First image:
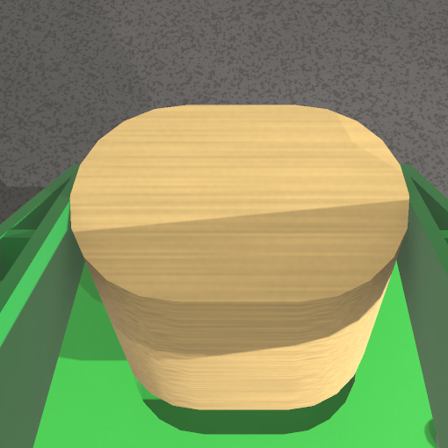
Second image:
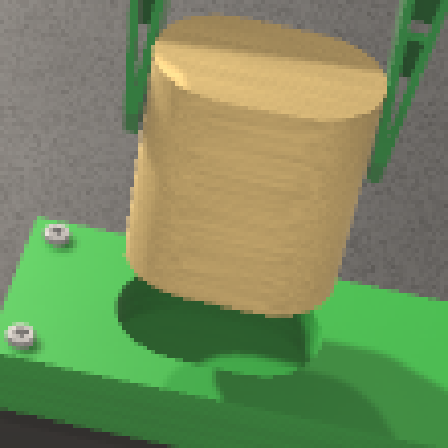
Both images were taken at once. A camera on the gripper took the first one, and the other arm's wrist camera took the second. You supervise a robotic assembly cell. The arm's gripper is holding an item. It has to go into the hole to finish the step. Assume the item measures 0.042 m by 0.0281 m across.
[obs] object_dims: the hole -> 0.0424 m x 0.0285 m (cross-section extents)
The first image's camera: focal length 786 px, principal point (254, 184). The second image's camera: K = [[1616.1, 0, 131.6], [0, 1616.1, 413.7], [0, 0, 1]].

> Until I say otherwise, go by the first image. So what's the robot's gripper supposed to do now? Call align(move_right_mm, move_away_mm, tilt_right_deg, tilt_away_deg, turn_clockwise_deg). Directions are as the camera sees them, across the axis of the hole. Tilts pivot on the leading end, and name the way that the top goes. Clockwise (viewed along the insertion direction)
align(-0.1, 0.1, 0, 0, 0)
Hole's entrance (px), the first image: (244, 357)
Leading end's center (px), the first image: (244, 328)
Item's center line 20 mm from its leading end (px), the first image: (242, 279)
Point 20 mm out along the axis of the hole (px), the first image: (243, 317)
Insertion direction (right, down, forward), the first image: [0.00, 0.52, 0.85]
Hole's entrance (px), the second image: (219, 320)
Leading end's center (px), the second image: (230, 260)
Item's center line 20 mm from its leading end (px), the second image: (247, 178)
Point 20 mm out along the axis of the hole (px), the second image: (234, 243)
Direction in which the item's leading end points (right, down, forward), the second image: [-0.11, 0.70, 0.70]
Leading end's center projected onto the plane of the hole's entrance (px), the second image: (218, 319)
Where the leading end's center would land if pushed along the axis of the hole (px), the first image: (245, 358)
